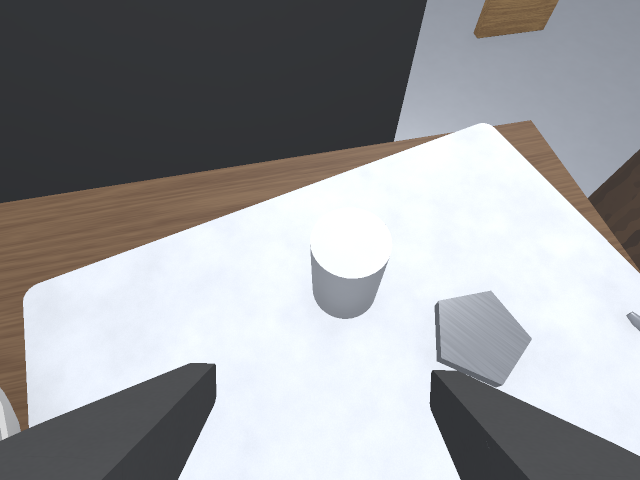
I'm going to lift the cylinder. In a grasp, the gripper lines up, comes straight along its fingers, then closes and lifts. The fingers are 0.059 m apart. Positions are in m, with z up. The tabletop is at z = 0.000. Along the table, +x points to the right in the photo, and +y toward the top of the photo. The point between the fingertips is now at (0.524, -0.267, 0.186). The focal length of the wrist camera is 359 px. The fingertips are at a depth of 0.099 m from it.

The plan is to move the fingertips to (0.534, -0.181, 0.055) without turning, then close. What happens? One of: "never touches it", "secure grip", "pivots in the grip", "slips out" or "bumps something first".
bumps something first
